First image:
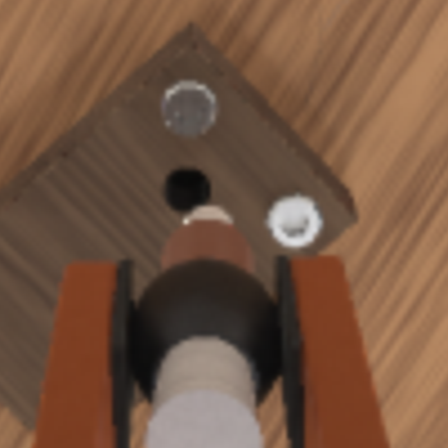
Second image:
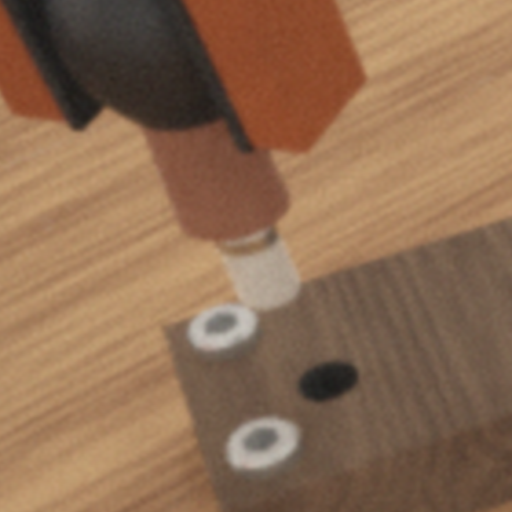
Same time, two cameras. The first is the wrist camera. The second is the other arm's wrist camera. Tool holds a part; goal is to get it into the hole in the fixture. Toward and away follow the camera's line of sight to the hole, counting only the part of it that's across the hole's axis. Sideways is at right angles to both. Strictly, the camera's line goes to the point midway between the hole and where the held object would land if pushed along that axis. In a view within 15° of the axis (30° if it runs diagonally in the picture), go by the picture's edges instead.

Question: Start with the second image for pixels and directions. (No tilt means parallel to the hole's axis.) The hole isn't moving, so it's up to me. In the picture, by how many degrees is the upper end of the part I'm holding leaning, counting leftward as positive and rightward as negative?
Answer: -2°

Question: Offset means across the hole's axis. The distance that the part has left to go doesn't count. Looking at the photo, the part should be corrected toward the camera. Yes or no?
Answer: Yes

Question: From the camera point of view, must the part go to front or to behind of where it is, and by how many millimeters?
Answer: To front, 2 mm

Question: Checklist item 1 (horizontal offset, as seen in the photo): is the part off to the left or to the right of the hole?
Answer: Left

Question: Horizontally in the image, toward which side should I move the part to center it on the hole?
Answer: The right.
